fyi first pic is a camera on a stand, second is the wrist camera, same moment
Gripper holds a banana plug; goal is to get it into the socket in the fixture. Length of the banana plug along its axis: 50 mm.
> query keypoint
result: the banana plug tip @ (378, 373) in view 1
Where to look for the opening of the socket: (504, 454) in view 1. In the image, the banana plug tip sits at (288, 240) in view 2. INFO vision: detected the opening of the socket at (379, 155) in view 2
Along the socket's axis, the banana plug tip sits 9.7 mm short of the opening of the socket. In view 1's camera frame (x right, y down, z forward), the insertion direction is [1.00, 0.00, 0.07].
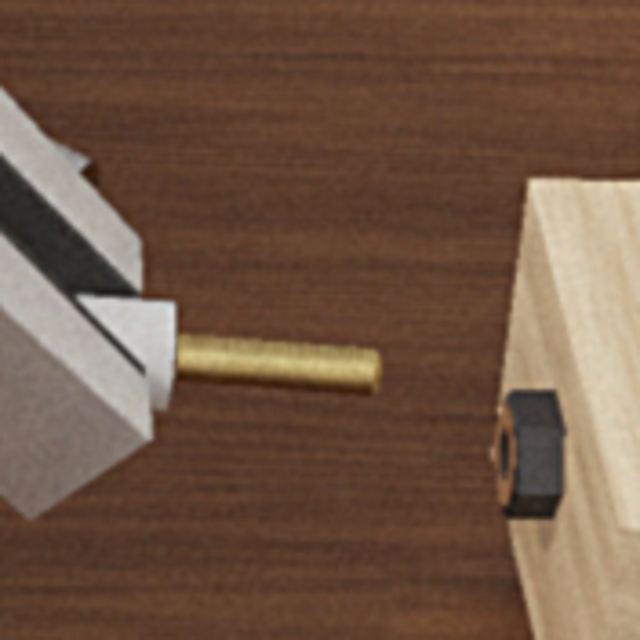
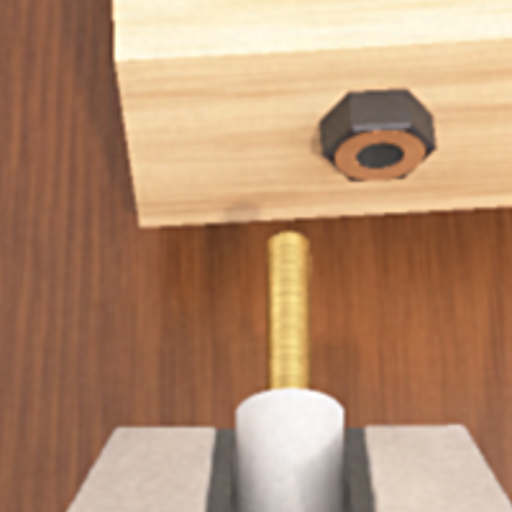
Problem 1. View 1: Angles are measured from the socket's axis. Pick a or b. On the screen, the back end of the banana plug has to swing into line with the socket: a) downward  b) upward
a
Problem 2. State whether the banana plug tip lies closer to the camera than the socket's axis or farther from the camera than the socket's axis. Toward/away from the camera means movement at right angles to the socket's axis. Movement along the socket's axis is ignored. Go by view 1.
Farther
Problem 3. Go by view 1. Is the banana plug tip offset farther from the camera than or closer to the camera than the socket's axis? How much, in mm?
Farther, 7 mm
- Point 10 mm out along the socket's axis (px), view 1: (386, 453)
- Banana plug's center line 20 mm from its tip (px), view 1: (144, 355)
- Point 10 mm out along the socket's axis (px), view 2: (389, 246)
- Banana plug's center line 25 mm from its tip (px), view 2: (290, 488)
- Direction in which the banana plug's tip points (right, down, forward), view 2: [0.00, -0.86, 0.51]
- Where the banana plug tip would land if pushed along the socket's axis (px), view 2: (281, 151)
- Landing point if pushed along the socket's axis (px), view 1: (491, 374)
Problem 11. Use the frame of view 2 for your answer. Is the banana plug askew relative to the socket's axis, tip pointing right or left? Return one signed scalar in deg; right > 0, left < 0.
+3.2
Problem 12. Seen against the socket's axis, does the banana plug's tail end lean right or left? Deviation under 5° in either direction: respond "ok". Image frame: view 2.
ok
